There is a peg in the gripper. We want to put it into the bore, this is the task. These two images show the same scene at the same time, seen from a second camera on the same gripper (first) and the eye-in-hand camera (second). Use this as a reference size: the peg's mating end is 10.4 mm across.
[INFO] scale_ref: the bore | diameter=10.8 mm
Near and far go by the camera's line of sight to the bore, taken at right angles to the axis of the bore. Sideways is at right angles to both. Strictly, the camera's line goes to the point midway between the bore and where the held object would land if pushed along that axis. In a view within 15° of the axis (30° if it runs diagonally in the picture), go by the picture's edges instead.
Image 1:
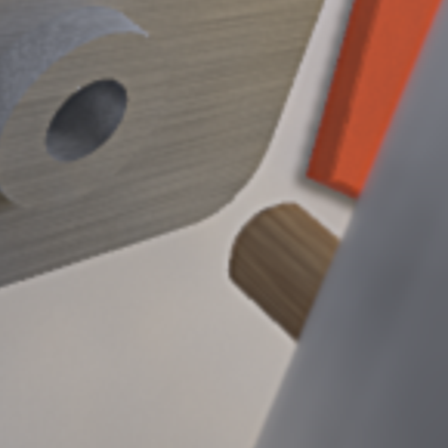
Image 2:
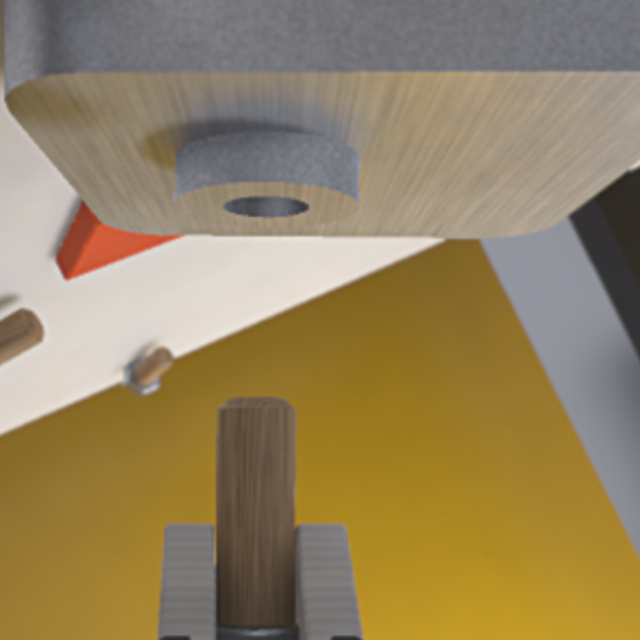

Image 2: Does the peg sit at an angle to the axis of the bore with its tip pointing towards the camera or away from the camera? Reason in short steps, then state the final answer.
Tip at (256, 399)
30 mm back along its center line: (254, 629)
If it were straight, that would be at (250, 626)
The difference has a component of 2.7 px towards the camera
At about 1.65 px/mm, that's 2.7 / 1.65 = 1.6 mm
Its rear end leans asin(1.6 / 30) = 3° that way, so its tip points away from the camera
Answer: away
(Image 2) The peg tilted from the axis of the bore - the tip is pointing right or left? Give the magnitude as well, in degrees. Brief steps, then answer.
Tip at (256, 399)
30 mm back along its center line: (254, 629)
If it were straight, that would be at (250, 626)
The difference has a component of 4.0 px right
At about 7.6 px/mm, that's 4.0 / 7.6 = 0.5 mm
Its rear end leans asin(0.5 / 30) = 1° that way, so its tip points left
Answer: 1° left
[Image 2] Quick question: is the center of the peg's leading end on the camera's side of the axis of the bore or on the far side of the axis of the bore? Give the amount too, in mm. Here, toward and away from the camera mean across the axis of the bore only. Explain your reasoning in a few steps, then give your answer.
Image 2: tip at (256, 399), bore at (265, 207)
Image 1: tip at (258, 235), bore at (87, 120)
Let g be the gap along the axis, d the offset away from image 2's camera, and s the offset to the right in image 2
s ≈ -0.6 mm
In image 2 it looks 24.1 mm out along the axis: 0.97 g + 0.24 d = 24.1
In image 1 it looks -2.6 mm across the axis (down is positive): -0.61 d - 0.79 s = -2.6
Solving: g = 23.6 mm, d = 5.0 mm
Answer: 5.0 mm to the far side
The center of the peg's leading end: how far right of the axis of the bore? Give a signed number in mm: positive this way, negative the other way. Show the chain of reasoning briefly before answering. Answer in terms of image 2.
Tip at (256, 399), bore at (265, 207)
Gap along the axis ≈ 23.6 mm
Pushed straight in, it lands at (261, 216)
Its miss has a component of 4.5 px left
Scale that way ≈ 7.86 px/mm
Offset = 4.5 / 7.86 = 0.6 mm
Answer: -0.6
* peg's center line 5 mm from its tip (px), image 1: (288, 263)
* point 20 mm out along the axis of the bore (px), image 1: (204, 222)
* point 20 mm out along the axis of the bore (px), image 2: (261, 368)
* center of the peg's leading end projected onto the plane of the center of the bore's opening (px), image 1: (120, 118)
